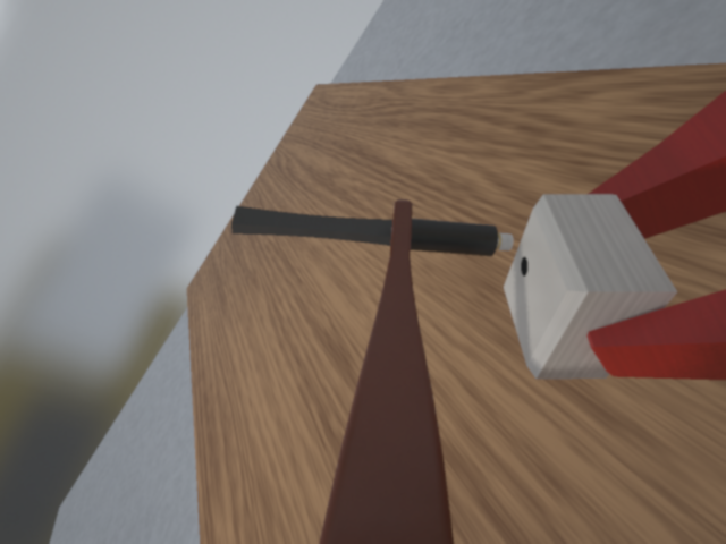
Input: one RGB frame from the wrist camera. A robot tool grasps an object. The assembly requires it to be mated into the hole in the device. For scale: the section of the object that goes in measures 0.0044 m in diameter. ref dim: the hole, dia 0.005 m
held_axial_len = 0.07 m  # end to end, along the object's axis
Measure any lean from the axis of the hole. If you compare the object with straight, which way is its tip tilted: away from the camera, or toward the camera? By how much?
Away from the camera, 5 degrees
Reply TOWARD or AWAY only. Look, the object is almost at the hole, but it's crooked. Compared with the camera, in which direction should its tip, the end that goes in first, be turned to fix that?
TOWARD
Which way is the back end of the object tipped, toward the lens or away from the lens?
Toward the lens
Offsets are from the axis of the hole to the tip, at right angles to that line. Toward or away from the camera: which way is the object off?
Away from the camera
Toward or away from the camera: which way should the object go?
Toward the camera
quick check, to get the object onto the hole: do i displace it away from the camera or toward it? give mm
toward the camera, 4.7 mm
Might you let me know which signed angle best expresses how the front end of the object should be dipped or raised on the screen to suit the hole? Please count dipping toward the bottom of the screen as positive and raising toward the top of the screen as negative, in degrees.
-4°
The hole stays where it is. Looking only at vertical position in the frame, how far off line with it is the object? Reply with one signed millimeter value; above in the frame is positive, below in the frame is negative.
+6.1 mm
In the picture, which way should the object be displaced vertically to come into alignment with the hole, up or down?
Down
